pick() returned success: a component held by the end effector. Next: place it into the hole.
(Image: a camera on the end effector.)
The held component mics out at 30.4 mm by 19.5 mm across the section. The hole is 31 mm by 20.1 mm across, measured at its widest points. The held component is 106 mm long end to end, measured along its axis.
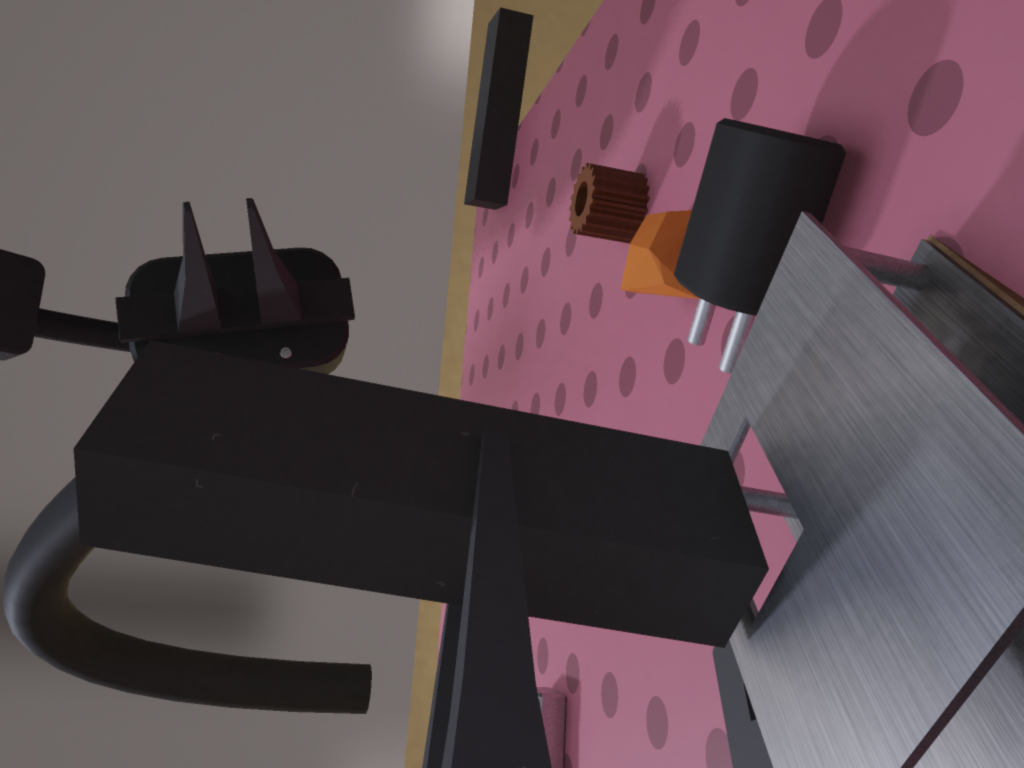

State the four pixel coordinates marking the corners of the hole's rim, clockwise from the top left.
[745, 419], [801, 529], [752, 618], [707, 501]

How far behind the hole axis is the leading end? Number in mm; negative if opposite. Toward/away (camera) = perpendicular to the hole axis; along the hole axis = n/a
2.6

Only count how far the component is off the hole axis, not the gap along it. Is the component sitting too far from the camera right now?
Yes

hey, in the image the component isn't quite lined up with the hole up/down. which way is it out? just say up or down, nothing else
down

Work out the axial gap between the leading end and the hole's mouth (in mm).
2.2 mm

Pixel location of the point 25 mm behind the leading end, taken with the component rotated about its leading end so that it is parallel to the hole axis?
[594, 523]

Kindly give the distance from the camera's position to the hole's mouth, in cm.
15.8 cm

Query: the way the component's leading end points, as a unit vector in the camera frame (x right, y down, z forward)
[0.97, 0.19, 0.13]

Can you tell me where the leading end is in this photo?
[726, 544]

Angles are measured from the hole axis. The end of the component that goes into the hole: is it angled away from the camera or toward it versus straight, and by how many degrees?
Toward the camera, 2°

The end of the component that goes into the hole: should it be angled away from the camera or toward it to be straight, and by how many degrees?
Away from the camera, 2°

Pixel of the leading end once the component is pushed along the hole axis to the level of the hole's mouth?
[738, 546]

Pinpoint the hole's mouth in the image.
[748, 513]

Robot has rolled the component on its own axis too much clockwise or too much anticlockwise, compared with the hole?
clockwise

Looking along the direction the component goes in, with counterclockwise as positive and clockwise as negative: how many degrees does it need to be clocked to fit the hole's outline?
3°

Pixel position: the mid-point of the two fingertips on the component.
[481, 477]

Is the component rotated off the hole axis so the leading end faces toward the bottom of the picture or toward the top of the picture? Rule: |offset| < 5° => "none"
none

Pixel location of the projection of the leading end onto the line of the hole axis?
[737, 511]

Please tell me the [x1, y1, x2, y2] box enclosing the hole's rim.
[707, 419, 801, 618]

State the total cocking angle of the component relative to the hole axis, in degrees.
2°
